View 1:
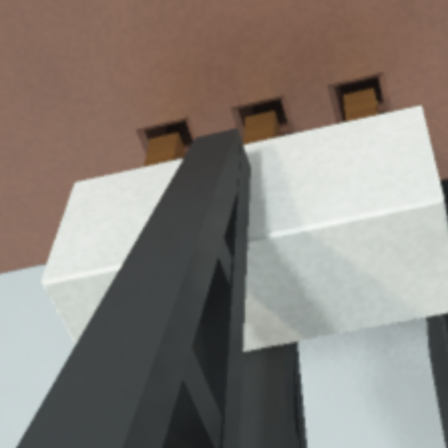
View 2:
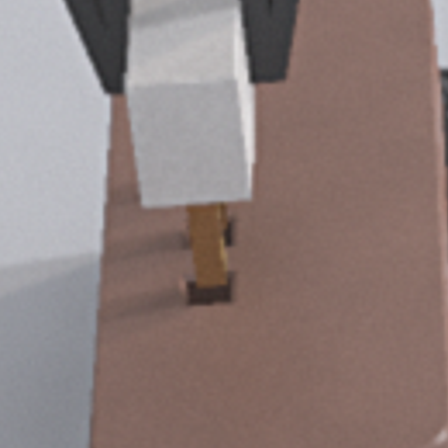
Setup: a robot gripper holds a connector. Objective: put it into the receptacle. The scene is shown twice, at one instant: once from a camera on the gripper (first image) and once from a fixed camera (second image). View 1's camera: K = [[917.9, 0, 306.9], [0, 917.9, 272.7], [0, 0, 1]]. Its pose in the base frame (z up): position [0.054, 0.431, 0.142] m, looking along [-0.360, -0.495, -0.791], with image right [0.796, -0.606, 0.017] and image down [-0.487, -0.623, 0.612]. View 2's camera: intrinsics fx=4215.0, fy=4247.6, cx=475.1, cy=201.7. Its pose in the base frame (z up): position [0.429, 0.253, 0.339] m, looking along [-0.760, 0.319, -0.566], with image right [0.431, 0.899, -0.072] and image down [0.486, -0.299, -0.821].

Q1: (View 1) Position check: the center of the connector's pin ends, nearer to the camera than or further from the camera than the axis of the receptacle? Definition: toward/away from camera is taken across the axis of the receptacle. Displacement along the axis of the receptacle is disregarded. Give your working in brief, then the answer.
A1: View 1: leading end at (263, 127), receptacle at (265, 126)
View 2: leading end at (213, 221), receptacle at (208, 232)
Let g be the gap along the axis, d the offset away from view 1's camera, and s the offset to the right in view 1
s ≈ -0.1 mm
In view 1 it looks 0.1 mm out along the axis: 0.48 g + 0.88 d = 0.1
In view 2 it looks 1.3 mm out along the axis: 0.82 g + 0.22 d - 0.52 s = 1.3
Solving: g = 1.7 mm, d = -0.8 mm
Final answer: Nearer
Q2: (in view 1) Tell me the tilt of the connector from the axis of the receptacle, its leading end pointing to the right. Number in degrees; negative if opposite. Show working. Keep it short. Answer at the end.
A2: Leading end at (263, 127)
30 mm back along its center line: (256, 281)
If it were straight, that would be at (257, 281)
The difference has a component of 1.0 px to the left
At about 10.6 px/mm, that's 1.0 / 10.6 = 0.1 mm
Its back end leans asin(0.1 / 30) = 0° that way
Final answer: 0
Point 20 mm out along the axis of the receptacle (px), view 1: (261, 218)
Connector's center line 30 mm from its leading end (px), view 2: (186, 14)
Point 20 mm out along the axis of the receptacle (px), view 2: (191, 96)
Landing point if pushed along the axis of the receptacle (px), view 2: (215, 231)
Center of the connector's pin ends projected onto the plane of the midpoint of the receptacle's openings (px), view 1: (264, 120)
